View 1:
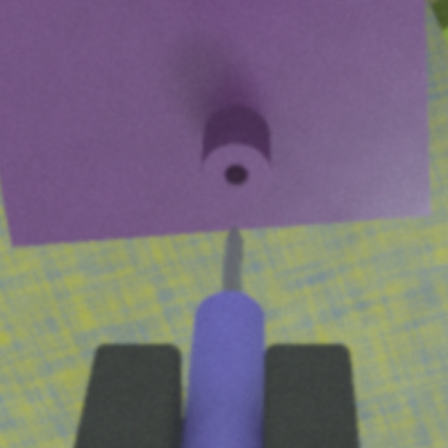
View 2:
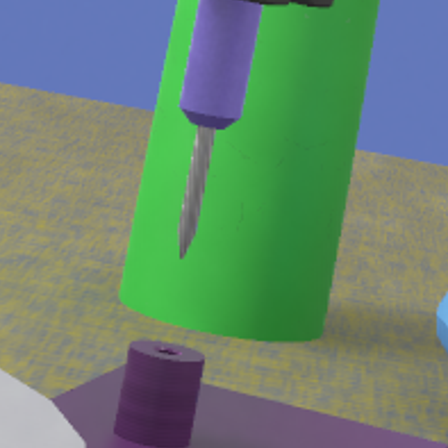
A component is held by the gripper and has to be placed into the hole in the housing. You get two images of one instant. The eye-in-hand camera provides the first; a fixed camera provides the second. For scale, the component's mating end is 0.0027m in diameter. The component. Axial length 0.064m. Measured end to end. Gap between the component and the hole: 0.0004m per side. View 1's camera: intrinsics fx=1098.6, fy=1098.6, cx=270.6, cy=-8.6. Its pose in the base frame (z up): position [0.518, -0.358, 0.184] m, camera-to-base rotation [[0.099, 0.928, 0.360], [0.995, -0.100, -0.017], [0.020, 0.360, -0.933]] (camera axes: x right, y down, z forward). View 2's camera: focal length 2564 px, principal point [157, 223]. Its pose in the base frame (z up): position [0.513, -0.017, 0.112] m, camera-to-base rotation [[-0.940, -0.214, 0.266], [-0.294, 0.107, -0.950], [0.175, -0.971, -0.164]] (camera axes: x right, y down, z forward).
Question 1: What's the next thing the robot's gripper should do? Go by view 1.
It's lined up and straight, so push it straight in.
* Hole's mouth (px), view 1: [235, 175]
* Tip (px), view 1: [234, 226]
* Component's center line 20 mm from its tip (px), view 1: [230, 312]
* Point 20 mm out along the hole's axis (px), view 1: [234, 248]
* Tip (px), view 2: [181, 259]
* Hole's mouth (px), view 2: [167, 350]
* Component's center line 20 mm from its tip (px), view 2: [207, 123]
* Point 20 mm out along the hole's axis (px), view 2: [191, 217]
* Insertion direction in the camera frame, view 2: [-0.18, 0.97, 0.16]
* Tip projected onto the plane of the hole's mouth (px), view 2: [165, 350]
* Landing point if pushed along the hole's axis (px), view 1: [235, 177]
